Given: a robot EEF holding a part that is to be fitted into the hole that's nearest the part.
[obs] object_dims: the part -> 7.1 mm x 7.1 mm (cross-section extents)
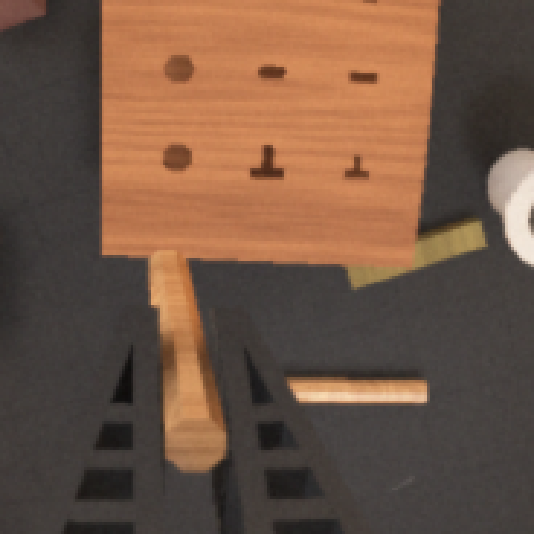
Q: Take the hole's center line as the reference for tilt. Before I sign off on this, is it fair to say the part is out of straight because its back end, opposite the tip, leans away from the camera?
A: No

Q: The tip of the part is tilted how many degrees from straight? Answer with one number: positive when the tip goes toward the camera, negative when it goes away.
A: -5°

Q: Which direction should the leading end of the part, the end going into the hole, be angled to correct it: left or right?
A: right

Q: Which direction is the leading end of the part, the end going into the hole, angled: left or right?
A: left

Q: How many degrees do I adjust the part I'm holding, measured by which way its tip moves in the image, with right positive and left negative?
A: 5°

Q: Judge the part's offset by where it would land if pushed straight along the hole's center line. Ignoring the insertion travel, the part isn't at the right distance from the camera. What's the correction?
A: Bring it closer to the camera.

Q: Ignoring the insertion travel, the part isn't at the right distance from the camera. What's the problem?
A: It's too far from the camera.
